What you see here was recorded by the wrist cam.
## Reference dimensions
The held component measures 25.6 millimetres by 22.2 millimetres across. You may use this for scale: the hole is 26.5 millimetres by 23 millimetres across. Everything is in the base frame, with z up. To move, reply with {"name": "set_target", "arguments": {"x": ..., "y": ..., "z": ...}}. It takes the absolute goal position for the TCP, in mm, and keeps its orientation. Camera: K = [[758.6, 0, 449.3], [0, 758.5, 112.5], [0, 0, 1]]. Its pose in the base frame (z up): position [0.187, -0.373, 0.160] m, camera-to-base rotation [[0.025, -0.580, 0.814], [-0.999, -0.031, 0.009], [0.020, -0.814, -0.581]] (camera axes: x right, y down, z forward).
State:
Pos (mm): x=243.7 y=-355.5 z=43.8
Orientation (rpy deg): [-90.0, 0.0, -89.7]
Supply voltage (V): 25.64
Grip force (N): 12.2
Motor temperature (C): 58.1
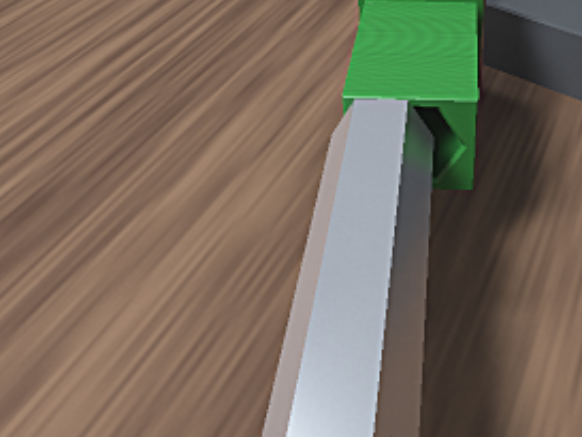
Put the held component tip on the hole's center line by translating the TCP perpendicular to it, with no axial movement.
{"name": "set_target", "arguments": {"x": 243.7, "y": -362.3, "z": 39.8}}
